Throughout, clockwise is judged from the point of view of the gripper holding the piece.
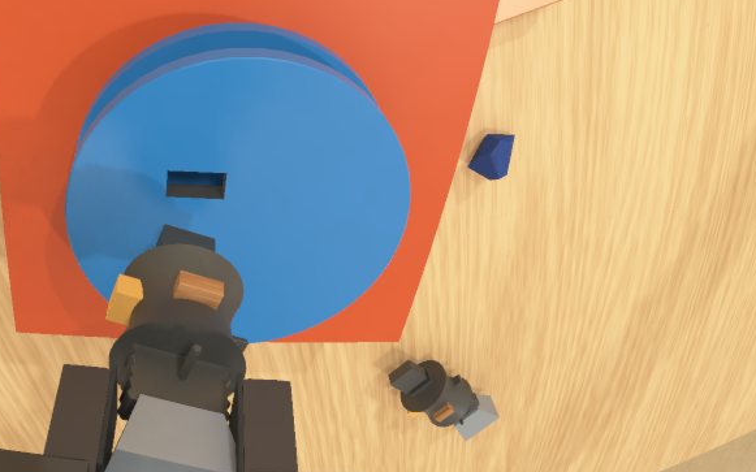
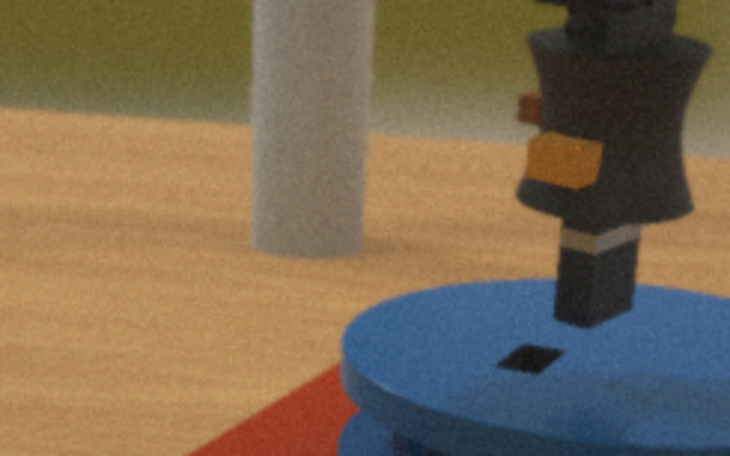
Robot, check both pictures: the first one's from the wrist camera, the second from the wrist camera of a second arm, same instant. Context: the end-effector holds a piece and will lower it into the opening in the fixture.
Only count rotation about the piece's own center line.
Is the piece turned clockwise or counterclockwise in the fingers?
clockwise

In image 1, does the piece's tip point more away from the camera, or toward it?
away
